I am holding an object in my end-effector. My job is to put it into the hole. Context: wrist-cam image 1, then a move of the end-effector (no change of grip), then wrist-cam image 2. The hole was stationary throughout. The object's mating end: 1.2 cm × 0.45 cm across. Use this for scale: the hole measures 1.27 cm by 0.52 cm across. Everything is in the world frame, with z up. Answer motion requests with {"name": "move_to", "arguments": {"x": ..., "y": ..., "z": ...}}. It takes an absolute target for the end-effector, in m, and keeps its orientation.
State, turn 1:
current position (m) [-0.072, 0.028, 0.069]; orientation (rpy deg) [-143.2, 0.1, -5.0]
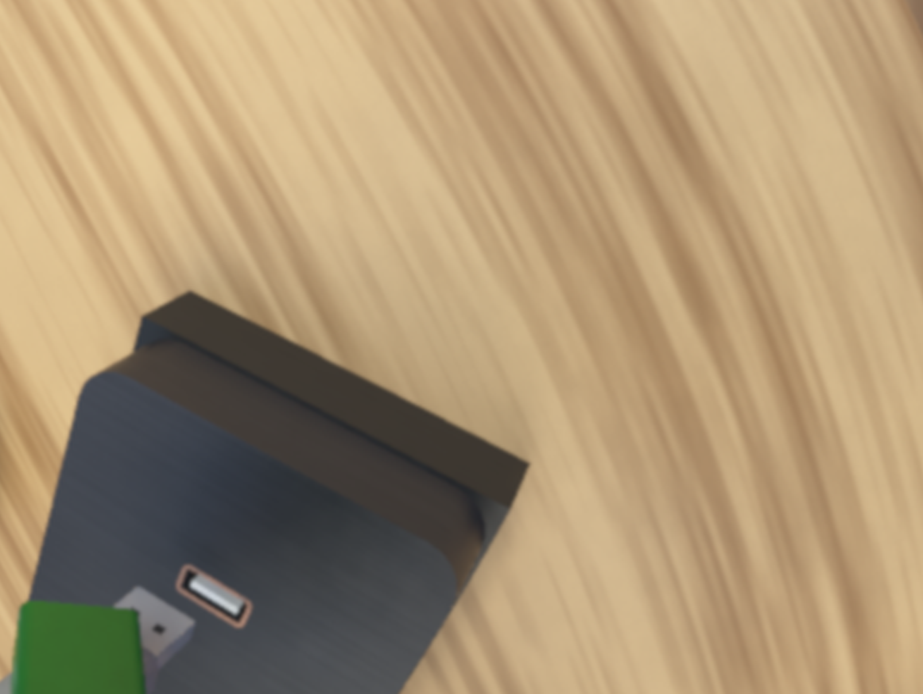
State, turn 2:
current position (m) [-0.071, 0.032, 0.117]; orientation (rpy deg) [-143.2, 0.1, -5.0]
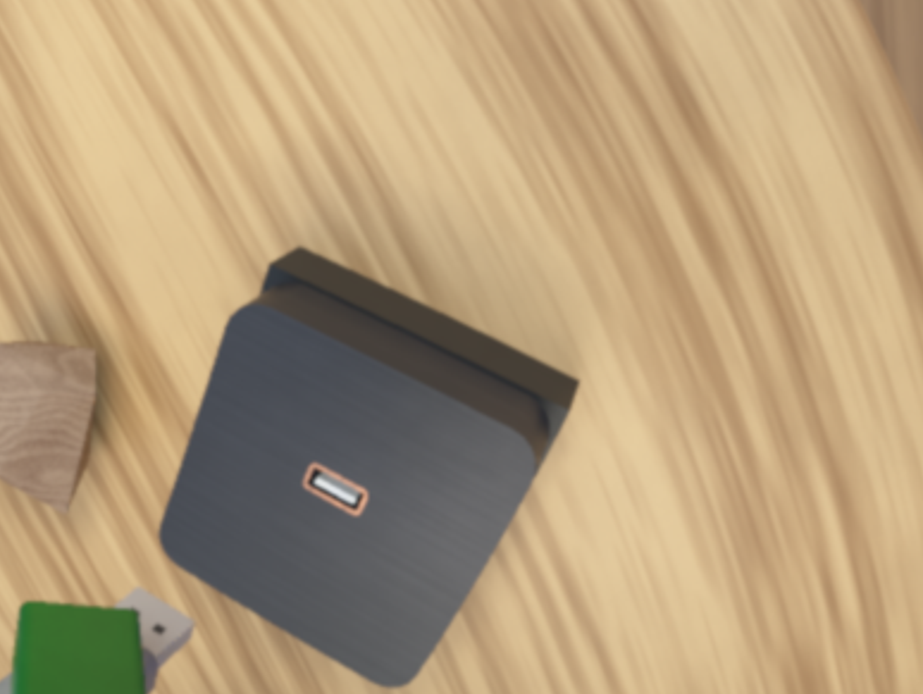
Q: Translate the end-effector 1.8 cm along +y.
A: {"name": "move_to", "arguments": {"x": -0.071, "y": 0.050, "z": 0.117}}
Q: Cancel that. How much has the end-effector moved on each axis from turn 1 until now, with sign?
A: [0.001, 0.004, 0.048]
